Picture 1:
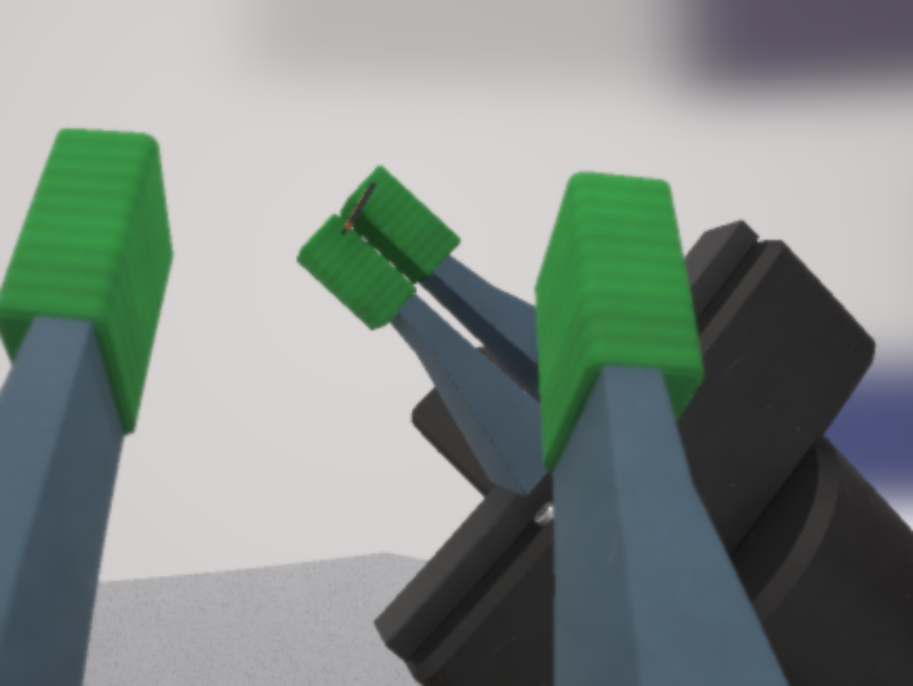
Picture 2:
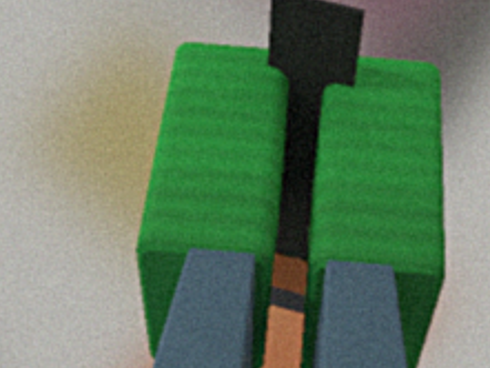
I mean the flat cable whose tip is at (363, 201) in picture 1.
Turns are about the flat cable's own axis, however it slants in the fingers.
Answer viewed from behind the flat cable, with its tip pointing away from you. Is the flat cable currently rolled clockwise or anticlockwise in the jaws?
Clockwise

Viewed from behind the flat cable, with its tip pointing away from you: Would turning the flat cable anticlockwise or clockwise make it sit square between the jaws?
Anticlockwise
